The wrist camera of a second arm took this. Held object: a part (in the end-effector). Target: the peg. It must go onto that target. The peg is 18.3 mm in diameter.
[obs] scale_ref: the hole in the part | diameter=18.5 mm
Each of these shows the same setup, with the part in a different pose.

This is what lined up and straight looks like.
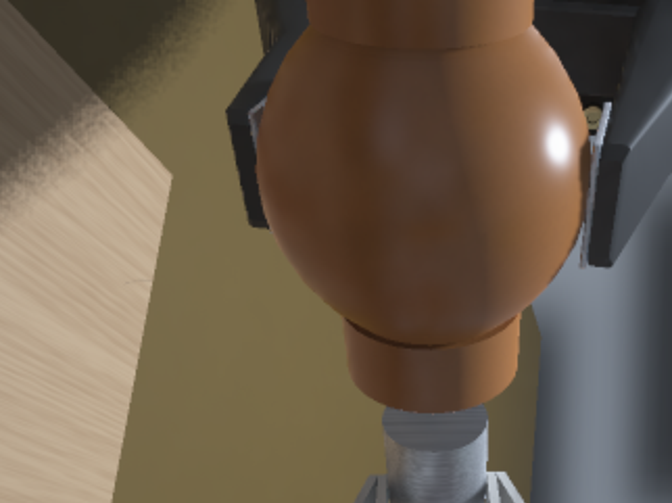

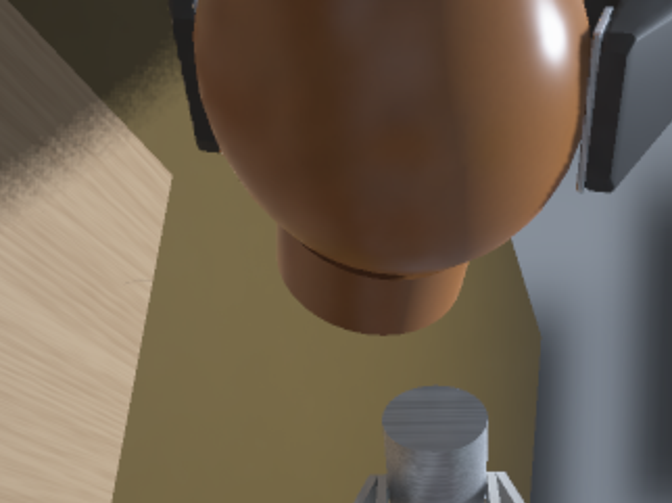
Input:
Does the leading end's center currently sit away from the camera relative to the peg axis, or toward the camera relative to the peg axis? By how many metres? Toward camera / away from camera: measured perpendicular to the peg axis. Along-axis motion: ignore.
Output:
away, 0.0027 m
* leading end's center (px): x=371, y=263
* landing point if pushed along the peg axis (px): x=385, y=410

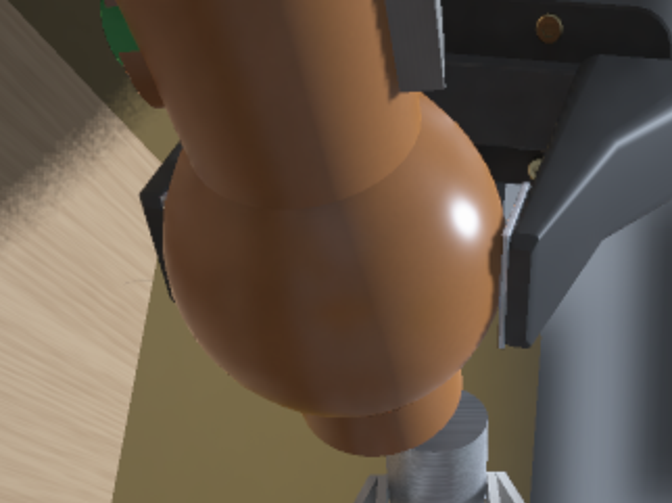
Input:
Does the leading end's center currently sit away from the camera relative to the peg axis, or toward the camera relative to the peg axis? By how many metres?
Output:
away, 0.0011 m
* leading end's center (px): x=380, y=387
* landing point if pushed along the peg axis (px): x=383, y=416

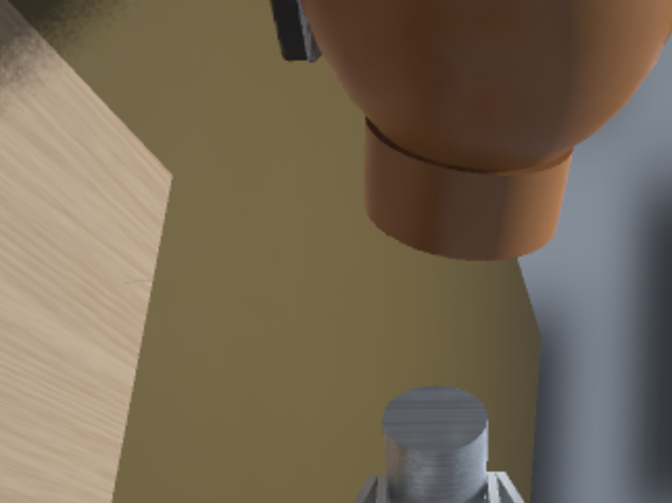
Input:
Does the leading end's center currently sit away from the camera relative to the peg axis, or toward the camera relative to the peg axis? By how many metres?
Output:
away, 0.0015 m
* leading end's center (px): x=461, y=211
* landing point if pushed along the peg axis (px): x=461, y=411

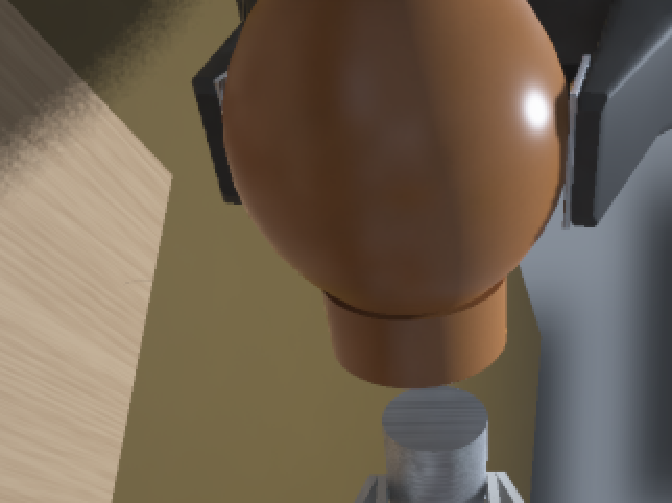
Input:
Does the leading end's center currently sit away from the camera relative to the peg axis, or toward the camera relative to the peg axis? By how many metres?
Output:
toward, 0.0002 m
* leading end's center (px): x=419, y=338
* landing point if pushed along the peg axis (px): x=423, y=418

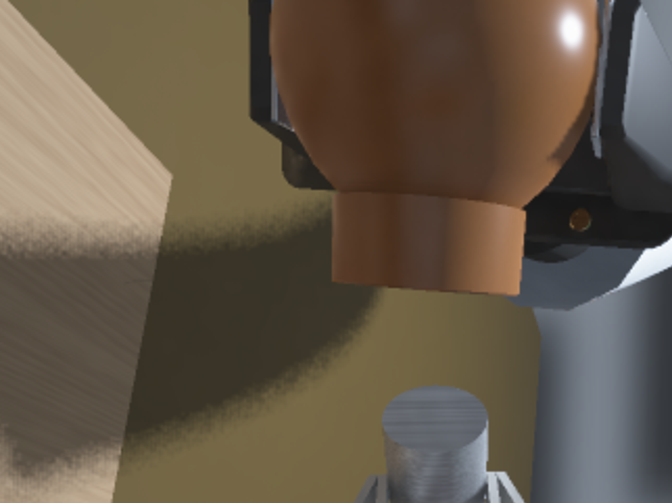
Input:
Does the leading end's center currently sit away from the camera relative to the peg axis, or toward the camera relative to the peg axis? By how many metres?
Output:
toward, 0.0021 m
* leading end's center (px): x=426, y=288
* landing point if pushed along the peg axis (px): x=431, y=425

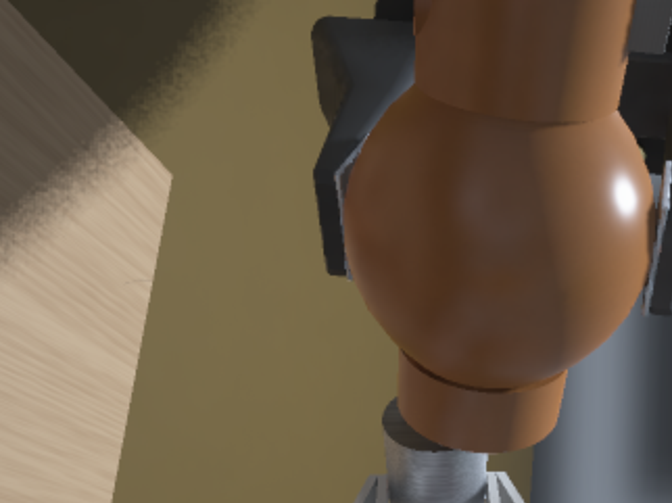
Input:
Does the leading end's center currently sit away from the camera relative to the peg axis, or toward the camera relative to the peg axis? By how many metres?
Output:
toward, 0.0006 m
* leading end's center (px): x=478, y=404
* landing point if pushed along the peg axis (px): x=477, y=419

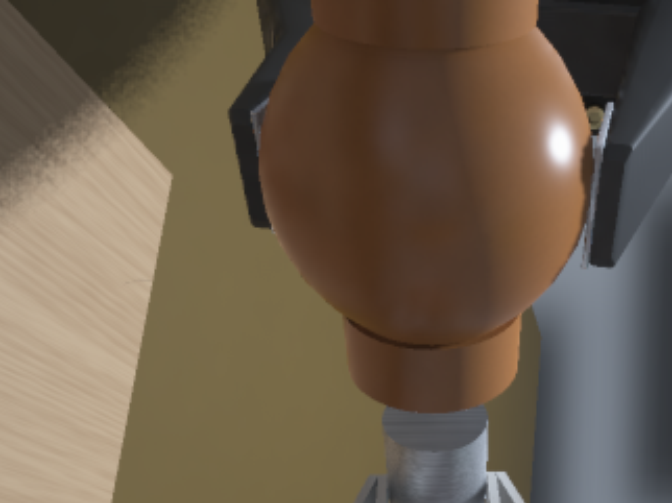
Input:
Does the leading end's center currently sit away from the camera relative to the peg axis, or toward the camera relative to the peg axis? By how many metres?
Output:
0.0000 m
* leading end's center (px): x=433, y=362
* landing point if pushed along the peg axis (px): x=435, y=417
